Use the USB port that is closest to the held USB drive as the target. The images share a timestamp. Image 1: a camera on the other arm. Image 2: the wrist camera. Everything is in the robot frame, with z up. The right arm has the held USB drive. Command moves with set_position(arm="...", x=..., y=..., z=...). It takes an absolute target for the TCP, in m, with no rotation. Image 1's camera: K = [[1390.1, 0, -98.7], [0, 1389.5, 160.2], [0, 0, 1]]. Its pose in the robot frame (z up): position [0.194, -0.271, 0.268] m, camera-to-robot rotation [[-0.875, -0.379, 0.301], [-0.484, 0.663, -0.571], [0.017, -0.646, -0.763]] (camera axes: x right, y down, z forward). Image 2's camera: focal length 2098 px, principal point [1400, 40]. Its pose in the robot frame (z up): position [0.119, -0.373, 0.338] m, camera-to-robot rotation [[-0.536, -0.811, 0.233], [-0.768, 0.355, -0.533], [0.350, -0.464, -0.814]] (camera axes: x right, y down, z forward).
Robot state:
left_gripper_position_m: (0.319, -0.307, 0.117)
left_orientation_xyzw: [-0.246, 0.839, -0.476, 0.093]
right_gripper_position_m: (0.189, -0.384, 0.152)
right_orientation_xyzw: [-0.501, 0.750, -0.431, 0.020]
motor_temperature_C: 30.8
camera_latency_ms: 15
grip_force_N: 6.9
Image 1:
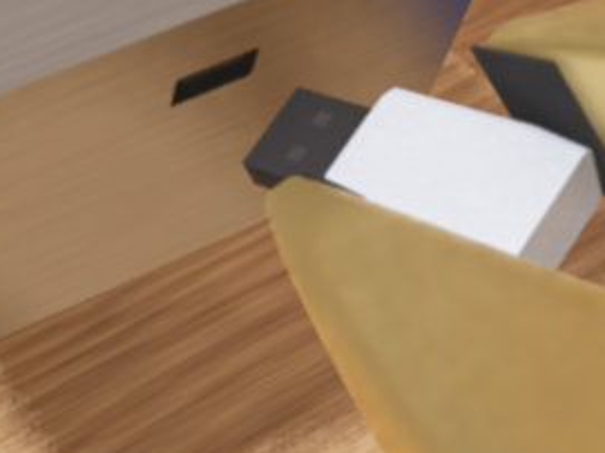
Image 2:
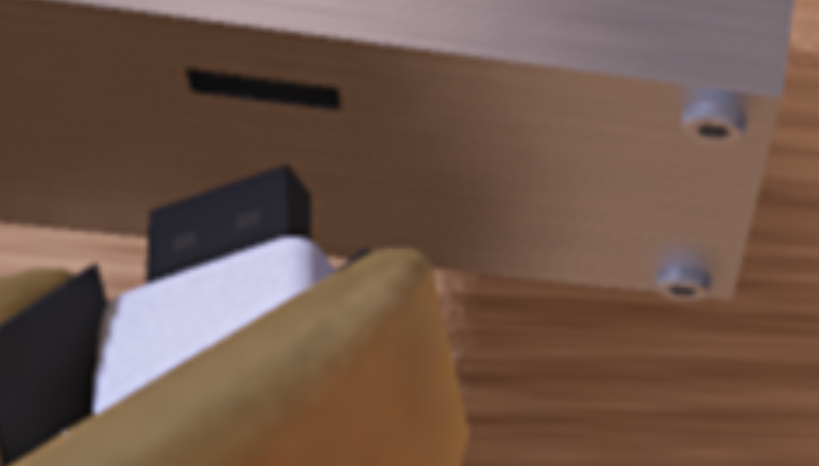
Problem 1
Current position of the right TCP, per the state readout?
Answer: (0.189, -0.384, 0.152)
